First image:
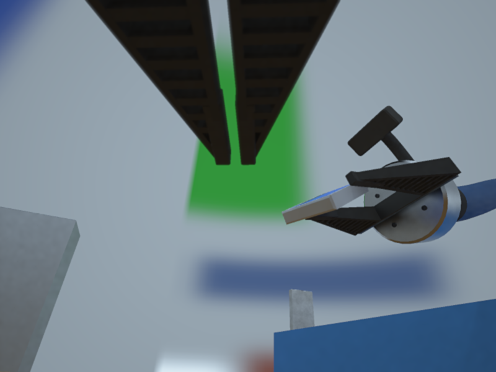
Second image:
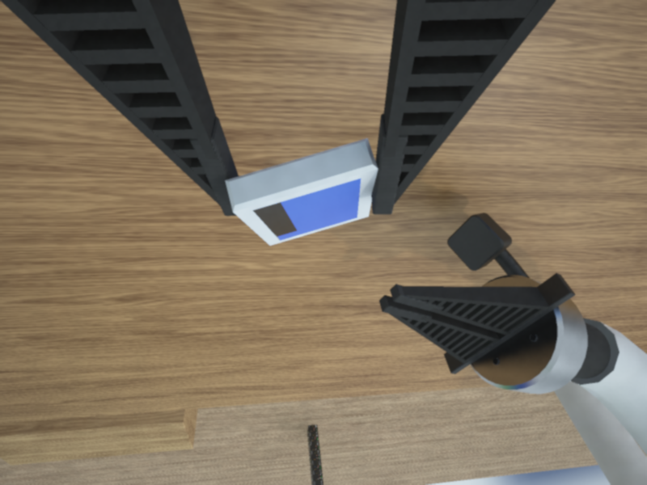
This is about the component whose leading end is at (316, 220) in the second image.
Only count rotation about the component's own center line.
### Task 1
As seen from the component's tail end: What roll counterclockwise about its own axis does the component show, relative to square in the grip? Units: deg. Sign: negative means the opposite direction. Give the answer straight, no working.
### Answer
16

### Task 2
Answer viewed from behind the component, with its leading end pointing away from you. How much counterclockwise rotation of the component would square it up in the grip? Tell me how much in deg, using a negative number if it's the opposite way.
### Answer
-16

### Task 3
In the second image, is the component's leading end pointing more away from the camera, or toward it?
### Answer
Away

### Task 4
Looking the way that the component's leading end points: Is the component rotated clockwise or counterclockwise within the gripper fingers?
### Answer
Counterclockwise
